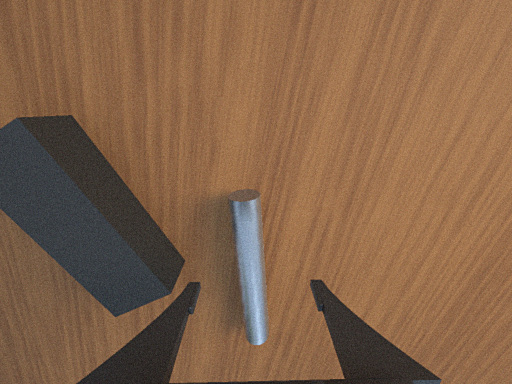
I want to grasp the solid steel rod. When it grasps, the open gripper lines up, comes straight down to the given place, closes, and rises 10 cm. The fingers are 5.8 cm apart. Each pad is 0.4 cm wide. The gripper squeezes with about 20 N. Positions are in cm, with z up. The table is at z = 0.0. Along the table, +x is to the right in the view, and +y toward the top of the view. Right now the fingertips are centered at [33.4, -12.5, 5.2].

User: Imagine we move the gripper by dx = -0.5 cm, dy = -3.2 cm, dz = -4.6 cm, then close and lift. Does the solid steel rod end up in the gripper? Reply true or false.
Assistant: true

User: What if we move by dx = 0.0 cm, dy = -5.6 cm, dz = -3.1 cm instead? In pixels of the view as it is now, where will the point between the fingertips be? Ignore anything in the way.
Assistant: [255, 309]

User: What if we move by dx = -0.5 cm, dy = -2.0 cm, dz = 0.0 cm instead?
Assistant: [245, 310]

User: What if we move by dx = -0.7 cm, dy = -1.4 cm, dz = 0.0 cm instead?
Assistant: [242, 302]

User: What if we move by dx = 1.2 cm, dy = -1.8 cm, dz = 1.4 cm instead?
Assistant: [279, 331]

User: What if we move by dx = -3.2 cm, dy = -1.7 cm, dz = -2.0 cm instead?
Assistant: [206, 280]
